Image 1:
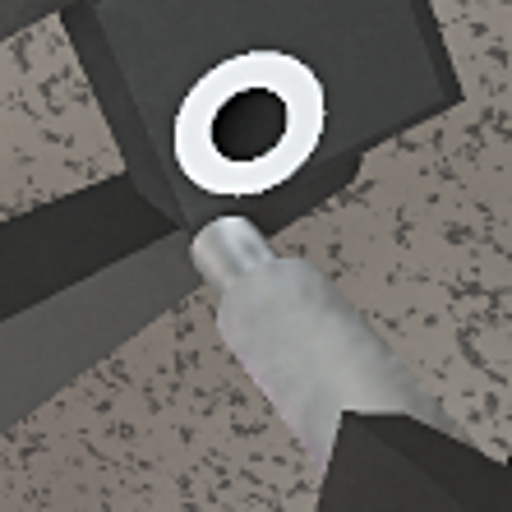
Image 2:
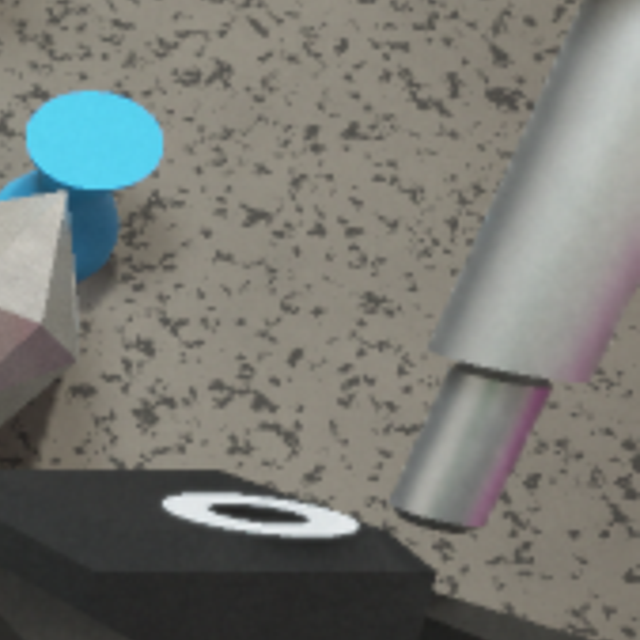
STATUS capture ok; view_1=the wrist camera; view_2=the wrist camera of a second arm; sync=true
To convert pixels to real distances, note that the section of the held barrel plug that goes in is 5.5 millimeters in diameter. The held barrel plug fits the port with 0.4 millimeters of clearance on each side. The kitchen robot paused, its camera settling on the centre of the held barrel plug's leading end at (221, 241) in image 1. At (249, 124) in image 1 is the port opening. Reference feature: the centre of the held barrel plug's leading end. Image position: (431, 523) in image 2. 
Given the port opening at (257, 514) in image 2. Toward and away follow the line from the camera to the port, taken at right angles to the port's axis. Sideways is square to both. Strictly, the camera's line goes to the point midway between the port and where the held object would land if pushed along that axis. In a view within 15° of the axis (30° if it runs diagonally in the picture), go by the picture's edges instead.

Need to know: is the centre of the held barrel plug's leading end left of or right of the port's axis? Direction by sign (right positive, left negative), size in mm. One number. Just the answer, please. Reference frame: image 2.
9.7
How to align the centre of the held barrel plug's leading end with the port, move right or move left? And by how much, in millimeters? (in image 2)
Left, 9.7 mm
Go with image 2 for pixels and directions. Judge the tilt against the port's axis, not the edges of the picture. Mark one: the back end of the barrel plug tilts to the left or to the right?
right
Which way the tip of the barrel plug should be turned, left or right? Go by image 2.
It should be turned to the right.
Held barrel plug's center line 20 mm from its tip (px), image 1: (322, 366)
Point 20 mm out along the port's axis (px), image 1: (367, 200)
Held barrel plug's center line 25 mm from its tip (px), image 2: (612, 138)
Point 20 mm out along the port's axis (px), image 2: (325, 224)
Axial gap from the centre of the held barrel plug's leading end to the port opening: 0.8 mm
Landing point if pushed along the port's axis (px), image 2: (428, 535)
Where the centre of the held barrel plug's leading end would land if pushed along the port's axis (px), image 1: (217, 238)
